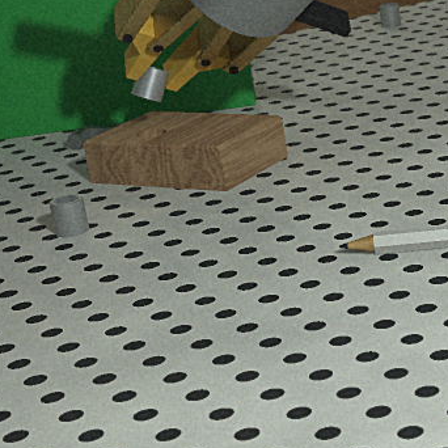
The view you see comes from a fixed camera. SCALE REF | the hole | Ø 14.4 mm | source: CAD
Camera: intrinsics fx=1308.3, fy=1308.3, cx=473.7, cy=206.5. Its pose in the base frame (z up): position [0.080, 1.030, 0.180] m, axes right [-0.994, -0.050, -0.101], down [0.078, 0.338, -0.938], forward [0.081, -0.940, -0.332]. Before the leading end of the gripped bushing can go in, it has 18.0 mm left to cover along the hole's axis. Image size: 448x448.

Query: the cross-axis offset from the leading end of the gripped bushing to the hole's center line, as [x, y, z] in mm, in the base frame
[1.3, -1.6, 0.0]
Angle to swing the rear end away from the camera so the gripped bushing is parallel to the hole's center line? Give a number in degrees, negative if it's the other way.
-11
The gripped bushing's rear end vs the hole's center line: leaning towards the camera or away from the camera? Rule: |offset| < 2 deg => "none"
Away
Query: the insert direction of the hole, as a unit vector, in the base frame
[0.00, 0.00, -1.00]
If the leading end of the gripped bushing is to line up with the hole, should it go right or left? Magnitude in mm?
Left, 0.7 mm
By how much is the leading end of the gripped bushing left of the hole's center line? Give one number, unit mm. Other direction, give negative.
-0.7
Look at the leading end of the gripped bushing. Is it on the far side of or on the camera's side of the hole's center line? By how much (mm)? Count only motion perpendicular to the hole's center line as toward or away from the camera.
Hard to tell from this view: probably between 10.0 mm to the camera's side and 1.0 mm to the far side. I'd look again from closer, or from another side.
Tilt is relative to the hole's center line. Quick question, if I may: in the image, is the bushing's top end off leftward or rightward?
It is off 26° rightward.
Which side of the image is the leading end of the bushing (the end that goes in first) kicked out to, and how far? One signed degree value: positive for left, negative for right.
26°
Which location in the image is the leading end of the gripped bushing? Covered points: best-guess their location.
[146, 97]
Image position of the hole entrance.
[151, 133]
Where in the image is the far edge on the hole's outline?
[150, 129]
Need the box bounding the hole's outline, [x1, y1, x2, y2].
[136, 129, 166, 138]
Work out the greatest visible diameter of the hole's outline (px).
31 px
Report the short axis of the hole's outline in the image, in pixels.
7 px
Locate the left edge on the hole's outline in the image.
[136, 136]
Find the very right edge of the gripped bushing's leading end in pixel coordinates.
[160, 102]
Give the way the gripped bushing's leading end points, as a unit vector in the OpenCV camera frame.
[-0.29, 0.96, 0.04]
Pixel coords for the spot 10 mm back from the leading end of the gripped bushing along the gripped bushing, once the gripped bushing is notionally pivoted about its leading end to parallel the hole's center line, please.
[142, 77]
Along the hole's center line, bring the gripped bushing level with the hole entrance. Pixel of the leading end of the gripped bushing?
[152, 134]
